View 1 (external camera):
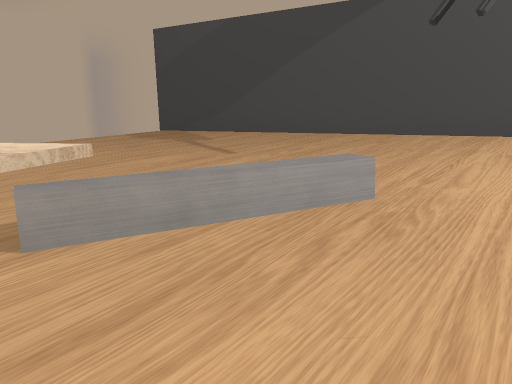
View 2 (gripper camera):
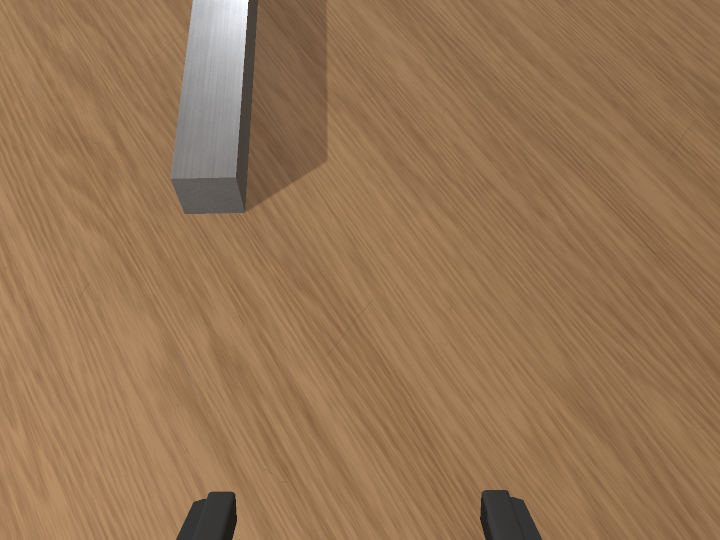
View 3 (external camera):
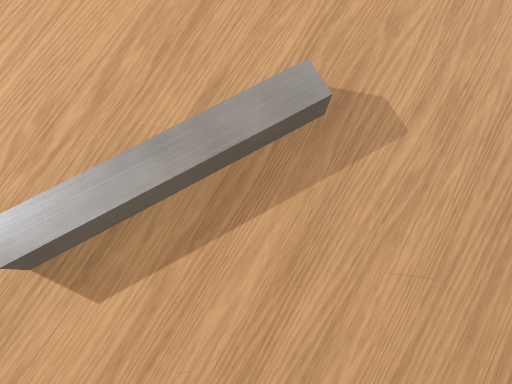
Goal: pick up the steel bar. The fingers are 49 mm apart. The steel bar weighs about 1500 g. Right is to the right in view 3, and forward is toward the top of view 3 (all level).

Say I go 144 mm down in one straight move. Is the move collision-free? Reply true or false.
false
